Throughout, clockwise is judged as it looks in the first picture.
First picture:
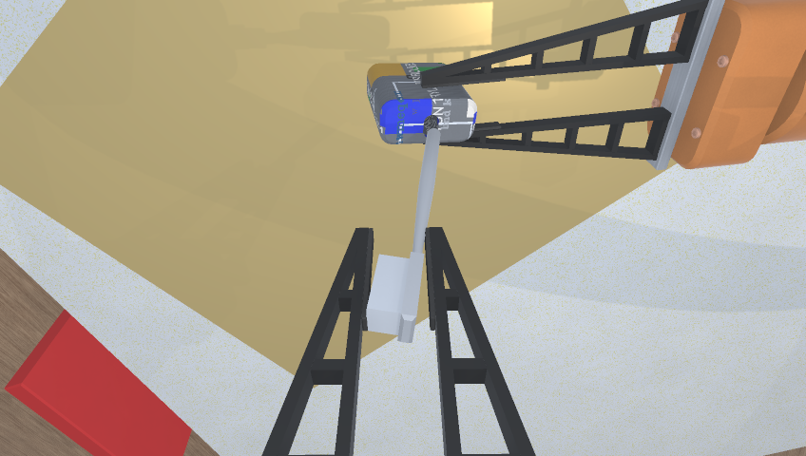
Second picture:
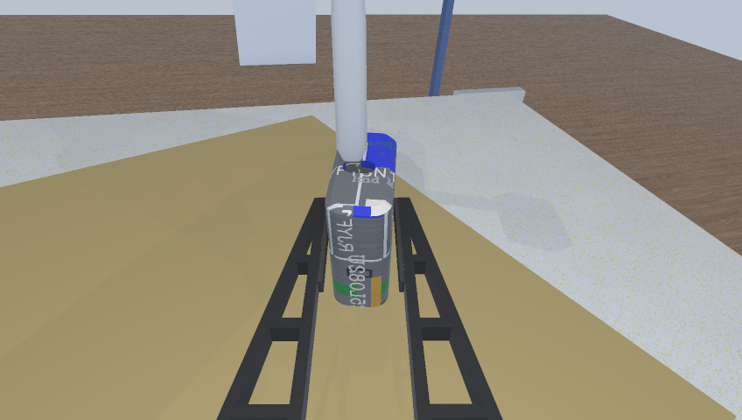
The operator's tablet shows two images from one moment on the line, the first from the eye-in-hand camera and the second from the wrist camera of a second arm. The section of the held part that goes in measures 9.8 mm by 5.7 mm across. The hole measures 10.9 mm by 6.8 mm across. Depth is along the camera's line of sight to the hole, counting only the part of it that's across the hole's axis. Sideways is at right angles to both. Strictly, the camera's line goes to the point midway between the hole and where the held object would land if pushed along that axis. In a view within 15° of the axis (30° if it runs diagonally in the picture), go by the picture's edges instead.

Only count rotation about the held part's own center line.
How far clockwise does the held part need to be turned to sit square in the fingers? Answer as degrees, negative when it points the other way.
-6
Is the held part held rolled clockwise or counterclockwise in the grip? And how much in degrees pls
6° clockwise
